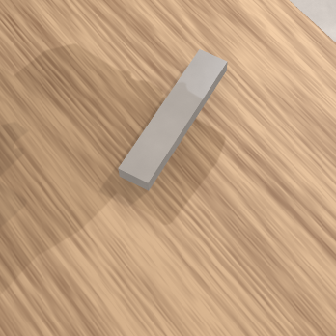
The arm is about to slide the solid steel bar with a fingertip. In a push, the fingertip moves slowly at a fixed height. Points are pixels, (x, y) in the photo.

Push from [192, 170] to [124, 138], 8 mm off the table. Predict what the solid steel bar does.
It slides, and turns clockwise by about 35° (seen from above).
